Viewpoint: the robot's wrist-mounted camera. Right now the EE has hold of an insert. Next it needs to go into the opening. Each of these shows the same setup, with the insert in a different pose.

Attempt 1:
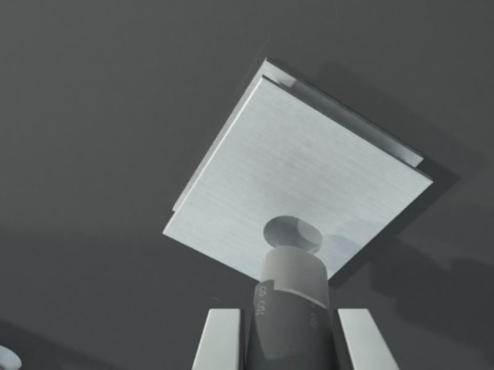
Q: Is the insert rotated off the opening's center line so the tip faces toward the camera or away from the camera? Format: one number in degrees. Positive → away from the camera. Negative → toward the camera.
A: 0

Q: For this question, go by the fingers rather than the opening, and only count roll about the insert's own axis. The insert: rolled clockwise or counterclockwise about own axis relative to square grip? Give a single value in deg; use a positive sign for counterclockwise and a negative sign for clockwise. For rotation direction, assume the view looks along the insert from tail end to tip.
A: -29

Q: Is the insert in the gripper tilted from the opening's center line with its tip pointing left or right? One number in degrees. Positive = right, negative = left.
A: 0

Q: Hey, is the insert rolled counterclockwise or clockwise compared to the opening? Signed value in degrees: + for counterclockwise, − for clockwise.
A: 1

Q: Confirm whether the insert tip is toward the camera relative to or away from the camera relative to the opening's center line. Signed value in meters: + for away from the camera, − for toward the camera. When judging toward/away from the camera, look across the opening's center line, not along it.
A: -0.0027
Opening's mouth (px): (293, 237)
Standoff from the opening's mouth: 0.0154 m

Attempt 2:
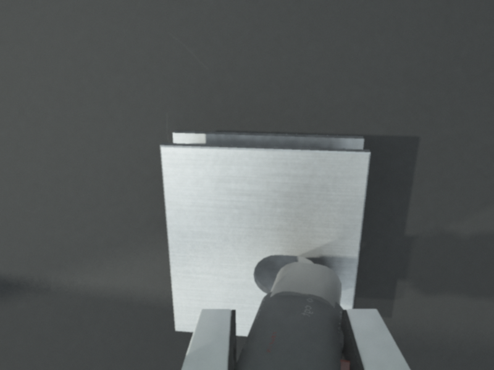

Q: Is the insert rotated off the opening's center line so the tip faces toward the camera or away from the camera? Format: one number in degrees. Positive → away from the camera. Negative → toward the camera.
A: 3

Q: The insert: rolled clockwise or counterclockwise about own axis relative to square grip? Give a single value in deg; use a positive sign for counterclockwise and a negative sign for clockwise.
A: -1

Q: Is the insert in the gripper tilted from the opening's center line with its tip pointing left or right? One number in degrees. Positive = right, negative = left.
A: 8

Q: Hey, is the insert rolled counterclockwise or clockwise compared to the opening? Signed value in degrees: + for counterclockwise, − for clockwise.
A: 0

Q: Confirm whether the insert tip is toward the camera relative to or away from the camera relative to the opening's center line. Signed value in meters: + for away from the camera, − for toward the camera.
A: -0.0001
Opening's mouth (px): (286, 276)
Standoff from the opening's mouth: 0.0031 m

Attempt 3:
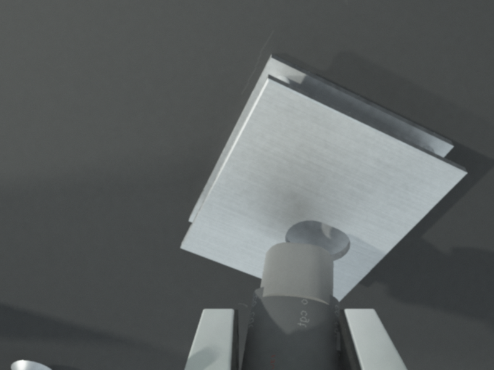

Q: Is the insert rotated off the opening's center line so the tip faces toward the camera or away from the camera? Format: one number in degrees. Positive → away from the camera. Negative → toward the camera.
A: -7

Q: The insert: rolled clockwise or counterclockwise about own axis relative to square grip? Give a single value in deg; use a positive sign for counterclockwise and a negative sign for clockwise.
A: 2

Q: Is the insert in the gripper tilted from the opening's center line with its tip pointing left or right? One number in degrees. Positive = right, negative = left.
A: 4

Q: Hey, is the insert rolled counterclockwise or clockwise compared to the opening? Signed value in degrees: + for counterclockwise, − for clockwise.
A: 25

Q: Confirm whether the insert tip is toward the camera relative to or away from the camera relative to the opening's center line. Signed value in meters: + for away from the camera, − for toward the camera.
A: -0.0028
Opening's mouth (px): (317, 241)
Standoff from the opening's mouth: 0.0090 m

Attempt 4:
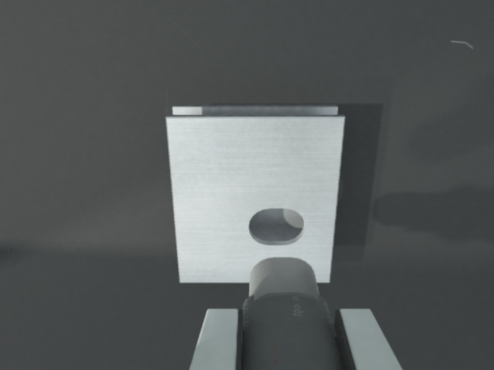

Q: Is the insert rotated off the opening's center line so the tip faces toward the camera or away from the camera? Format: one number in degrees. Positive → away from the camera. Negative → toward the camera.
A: 0

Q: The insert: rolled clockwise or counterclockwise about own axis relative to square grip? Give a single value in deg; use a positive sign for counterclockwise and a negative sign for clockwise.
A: 0

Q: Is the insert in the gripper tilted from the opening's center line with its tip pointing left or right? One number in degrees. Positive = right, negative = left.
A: 0

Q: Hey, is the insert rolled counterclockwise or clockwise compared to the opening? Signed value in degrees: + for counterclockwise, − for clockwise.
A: 0

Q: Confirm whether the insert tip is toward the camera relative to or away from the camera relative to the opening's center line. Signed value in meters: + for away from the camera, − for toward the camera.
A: 0.0000
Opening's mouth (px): (276, 227)
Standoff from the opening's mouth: 0.0285 m

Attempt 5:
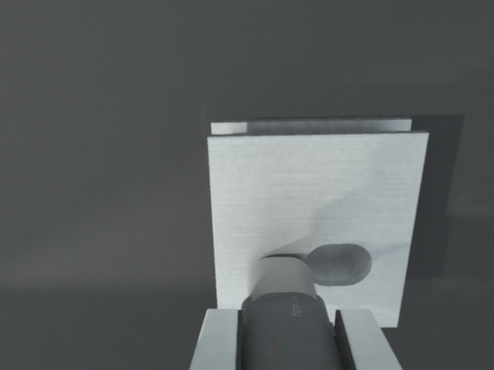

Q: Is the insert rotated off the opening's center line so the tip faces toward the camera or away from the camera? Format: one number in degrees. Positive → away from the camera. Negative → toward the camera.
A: 0

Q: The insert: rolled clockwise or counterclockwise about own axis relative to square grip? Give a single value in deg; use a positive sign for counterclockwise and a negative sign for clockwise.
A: 0

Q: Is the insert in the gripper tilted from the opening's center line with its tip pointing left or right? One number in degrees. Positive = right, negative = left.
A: -1

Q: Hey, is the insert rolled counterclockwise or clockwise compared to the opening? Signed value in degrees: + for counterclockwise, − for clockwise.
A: -1
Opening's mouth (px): (338, 265)
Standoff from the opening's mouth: 0.0013 m

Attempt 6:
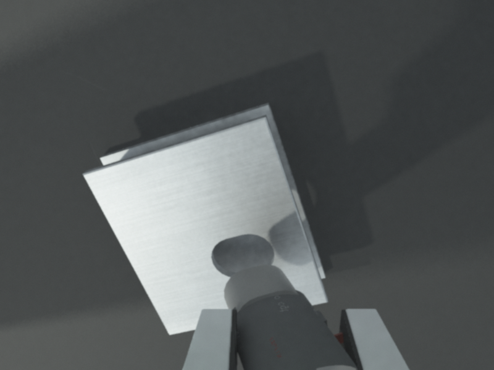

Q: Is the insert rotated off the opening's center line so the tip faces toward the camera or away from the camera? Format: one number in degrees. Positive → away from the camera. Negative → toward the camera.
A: 12

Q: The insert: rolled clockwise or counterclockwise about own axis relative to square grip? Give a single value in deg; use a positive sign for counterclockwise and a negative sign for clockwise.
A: 9

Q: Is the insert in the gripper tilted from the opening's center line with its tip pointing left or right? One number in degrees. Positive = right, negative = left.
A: -18

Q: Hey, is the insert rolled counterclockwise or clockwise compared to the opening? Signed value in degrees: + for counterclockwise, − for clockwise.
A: -11

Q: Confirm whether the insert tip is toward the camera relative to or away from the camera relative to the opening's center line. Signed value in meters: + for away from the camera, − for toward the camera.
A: 0.0036
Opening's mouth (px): (242, 256)
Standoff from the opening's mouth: 0.0091 m

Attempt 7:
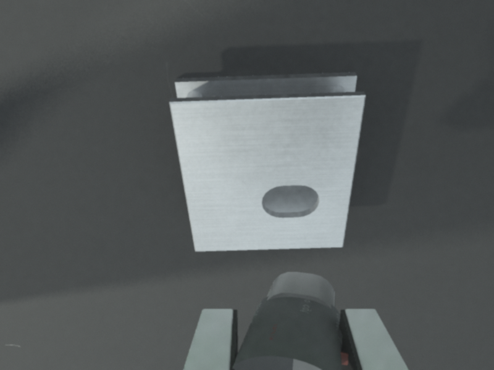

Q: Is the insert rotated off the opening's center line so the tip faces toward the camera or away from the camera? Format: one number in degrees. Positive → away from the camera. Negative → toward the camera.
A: 31

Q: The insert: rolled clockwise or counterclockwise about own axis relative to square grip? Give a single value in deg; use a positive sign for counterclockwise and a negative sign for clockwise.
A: -3

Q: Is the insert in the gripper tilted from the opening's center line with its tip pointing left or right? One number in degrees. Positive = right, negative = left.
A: 8

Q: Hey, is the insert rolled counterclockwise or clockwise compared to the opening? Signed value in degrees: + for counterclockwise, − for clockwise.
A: -2

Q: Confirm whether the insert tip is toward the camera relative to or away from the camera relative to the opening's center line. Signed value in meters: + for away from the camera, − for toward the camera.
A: 0.0067
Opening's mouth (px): (290, 202)
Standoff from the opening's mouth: 0.0335 m
